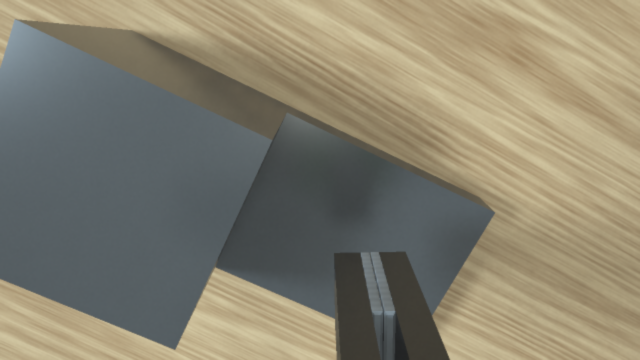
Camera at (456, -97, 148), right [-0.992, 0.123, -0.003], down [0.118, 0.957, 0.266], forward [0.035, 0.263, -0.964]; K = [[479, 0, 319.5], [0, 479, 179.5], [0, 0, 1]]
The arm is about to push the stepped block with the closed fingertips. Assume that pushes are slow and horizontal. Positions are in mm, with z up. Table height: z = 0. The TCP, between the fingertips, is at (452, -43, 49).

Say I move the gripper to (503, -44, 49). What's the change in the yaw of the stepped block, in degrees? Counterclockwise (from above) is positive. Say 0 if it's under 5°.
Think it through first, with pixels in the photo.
The push goes from (369, 288) to (150, 307).
In the photo, it goes mostly left.
The center of mass is at (210, 186). Projected to the push's height, it's at (184, 218).
The push's line passes below the center of mass.
Pushing left, below the center of mass, turns it clockwise.
Answer: -19

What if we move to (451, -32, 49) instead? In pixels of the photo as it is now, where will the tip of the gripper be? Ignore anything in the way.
(375, 328)

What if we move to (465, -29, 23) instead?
(318, 294)
